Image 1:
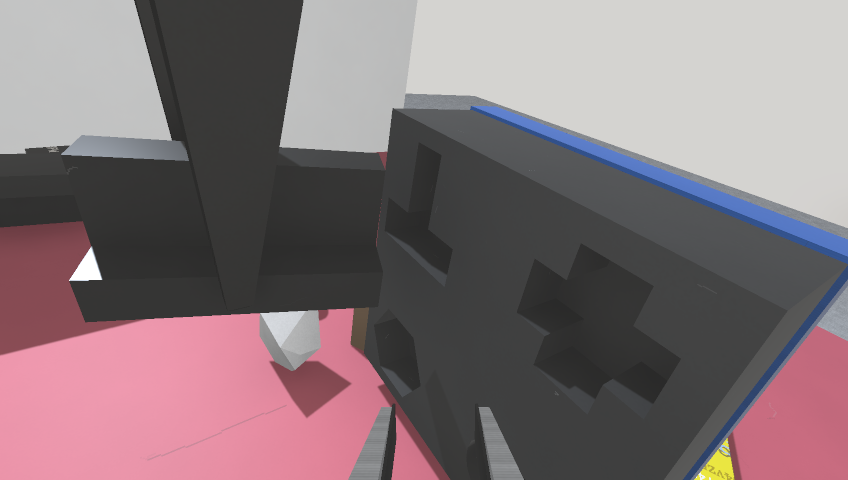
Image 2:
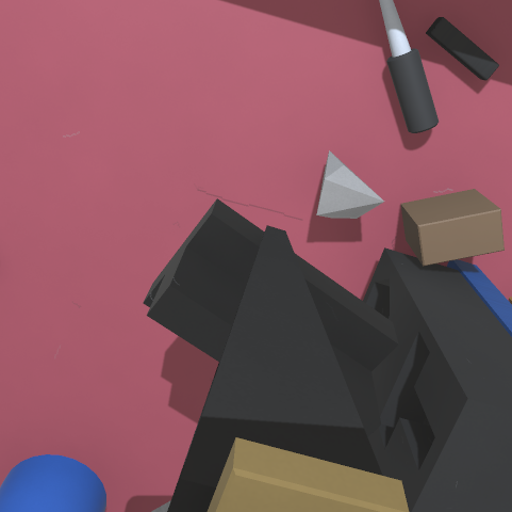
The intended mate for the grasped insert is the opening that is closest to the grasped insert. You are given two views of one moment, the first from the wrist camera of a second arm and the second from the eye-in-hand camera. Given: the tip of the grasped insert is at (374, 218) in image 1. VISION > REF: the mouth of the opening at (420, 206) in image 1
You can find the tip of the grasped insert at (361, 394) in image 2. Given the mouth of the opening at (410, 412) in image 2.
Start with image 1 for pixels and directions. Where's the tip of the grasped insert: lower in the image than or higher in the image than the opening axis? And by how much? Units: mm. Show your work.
Tip at (374, 218), opening at (420, 206)
Gap along the axis ≈ 17.8 mm
Pushed straight in, it lands at (418, 212)
Its miss has a component of 5.9 px toward the bottom of the picture
Scale that way ≈ 2.8 px/mm
Offset = 5.9 / 2.8 = 2.1 mm
Answer: 2.1 mm lower
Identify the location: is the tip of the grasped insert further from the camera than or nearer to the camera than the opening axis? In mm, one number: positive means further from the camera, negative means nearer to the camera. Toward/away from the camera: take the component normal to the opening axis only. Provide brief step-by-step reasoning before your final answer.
Image 1: tip at (374, 218), opening at (420, 206)
Image 2: tip at (361, 394), opening at (410, 412)
Let g be the gap along the axis, d the offset away from image 1's camera, and s the offset downward in image 1
s ≈ 2.1 mm
In image 1 it looks 15.6 mm out along the axis: 0.83 g + 0.56 d = 15.6
In image 2 it looks -1.5 mm across the axis (down is positive): -1.0 d - 0.03 s = -1.5
Solving: g = 17.8 mm, d = 1.4 mm
Answer: 1.4
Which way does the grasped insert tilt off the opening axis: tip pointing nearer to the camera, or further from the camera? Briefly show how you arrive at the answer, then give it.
If it were straight, the grasped insert would be seen about 63° from end-on
It's seen about 79° from end-on
Its rear end leans 79 - 63 = 16° further from the camera, so its tip points nearer to the camera
Answer: Nearer
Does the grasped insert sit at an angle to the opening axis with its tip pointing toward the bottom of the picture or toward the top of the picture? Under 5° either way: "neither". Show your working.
Tip at (374, 218)
50 mm back along its center line: (209, 216)
If it were straight, that would be at (210, 242)
The difference has a component of 27.0 px toward the top of the picture
At about 3.55 px/mm, that's 27.0 / 3.55 = 7.6 mm
Its rear end leans asin(7.6 / 50) = 9° that way, so its tip points toward the bottom of the picture
Answer: Down
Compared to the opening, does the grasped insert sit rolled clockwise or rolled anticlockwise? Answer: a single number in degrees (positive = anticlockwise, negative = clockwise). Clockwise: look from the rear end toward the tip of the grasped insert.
-5
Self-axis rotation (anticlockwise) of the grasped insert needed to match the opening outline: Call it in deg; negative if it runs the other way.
5
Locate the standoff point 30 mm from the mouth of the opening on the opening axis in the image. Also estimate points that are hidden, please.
(341, 216)
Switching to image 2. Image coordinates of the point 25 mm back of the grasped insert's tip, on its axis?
(304, 356)
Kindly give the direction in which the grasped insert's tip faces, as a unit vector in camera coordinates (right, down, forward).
[0.80, 0.57, 0.20]
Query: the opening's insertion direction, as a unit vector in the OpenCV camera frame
[0.95, 0.29, 0.11]
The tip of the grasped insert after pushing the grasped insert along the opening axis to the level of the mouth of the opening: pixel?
(409, 407)
